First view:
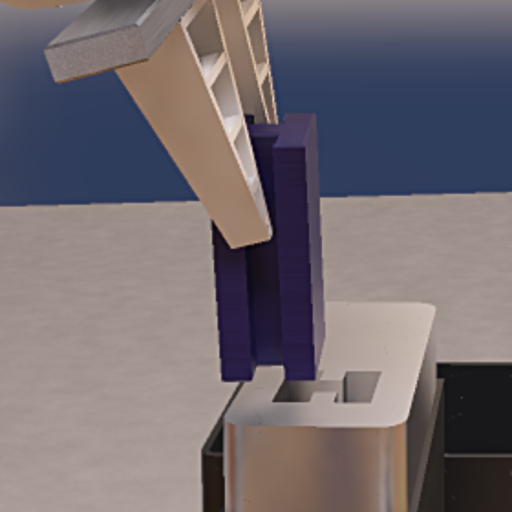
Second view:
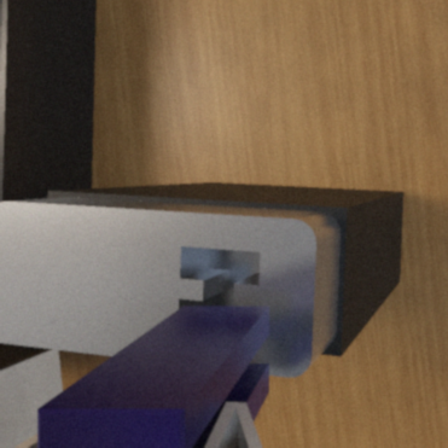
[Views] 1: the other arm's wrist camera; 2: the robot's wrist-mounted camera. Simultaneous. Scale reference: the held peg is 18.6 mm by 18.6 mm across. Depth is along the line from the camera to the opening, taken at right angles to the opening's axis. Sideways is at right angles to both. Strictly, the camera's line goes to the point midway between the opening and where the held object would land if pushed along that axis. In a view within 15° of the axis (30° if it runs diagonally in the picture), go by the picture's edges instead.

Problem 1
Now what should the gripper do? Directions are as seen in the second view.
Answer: Swing the held peg's tail end 6 degrees up in the image and 9 degrees farther from the camera, pivoting on its tip. Roll it 2 degrees clockwise, as seen from its tail end. Shift the held peg 11.9 mm up in the image. Then slide it straight in.
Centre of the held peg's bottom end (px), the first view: (275, 359)
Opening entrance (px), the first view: (328, 386)
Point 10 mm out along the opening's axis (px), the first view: (328, 338)
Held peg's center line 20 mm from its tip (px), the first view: (270, 269)
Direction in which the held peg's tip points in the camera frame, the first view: [0.01, 0.97, 0.26]
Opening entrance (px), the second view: (218, 292)
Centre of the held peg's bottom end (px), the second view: (227, 347)
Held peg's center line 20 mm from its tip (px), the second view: (194, 386)
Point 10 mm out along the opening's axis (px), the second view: (195, 302)
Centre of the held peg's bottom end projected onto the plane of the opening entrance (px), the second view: (242, 337)
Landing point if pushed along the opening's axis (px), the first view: (275, 396)
